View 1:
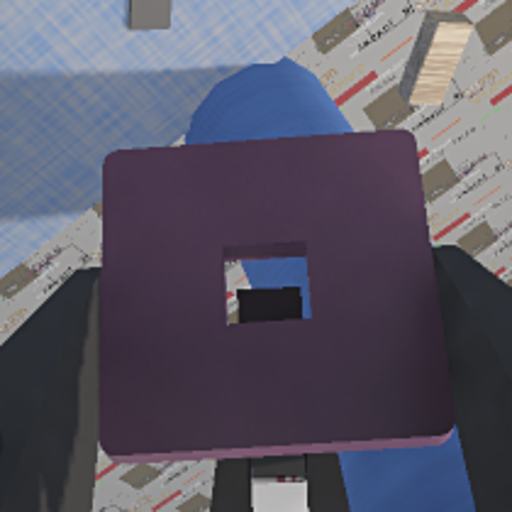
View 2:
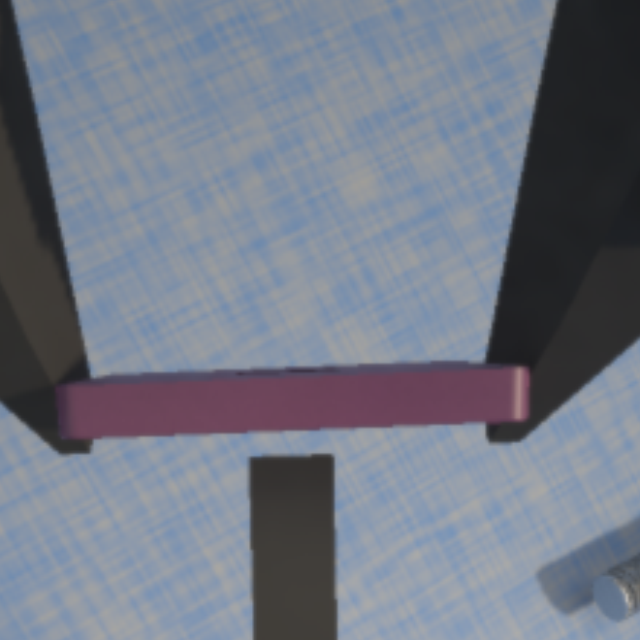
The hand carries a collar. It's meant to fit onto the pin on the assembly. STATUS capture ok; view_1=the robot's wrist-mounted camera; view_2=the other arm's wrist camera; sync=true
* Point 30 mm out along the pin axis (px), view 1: (261, 174)
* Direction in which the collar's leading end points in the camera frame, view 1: [0.07, 0.41, 0.91]
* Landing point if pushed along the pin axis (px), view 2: (290, 459)
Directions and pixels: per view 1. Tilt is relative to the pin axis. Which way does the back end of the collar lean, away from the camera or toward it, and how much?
Toward the camera, 11 degrees.
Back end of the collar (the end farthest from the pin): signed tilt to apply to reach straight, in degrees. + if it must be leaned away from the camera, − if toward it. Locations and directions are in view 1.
11°
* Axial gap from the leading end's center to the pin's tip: 5 mm
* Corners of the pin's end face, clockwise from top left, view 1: (236, 289), (301, 286), (304, 341), (237, 343)
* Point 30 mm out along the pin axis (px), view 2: (284, 186)
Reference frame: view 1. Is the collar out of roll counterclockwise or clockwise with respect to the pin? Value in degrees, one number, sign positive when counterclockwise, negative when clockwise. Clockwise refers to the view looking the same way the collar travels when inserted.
1
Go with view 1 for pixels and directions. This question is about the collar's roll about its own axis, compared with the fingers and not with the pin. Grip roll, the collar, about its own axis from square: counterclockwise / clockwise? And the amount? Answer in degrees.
0°
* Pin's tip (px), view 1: (269, 314)
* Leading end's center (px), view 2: (289, 416)
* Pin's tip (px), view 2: (291, 459)
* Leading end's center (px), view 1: (268, 296)
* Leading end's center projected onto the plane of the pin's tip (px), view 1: (269, 315)
